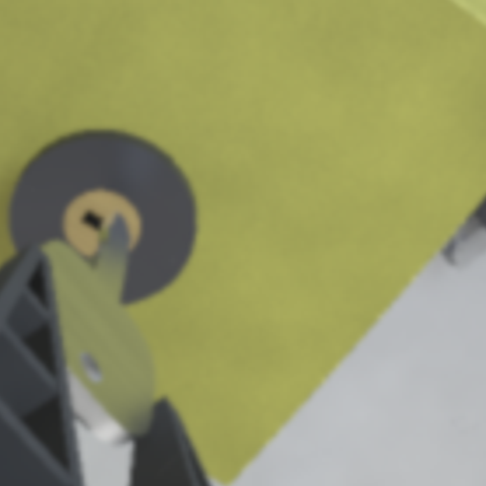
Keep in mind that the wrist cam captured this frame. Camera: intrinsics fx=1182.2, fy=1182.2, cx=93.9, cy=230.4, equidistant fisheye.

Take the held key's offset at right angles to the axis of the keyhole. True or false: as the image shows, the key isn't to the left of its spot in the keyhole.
True

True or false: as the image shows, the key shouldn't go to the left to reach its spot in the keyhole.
False

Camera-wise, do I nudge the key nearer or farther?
farther

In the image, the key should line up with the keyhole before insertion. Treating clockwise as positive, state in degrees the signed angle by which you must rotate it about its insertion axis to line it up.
-21°

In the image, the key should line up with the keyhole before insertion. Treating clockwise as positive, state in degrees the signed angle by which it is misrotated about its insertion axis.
+21°
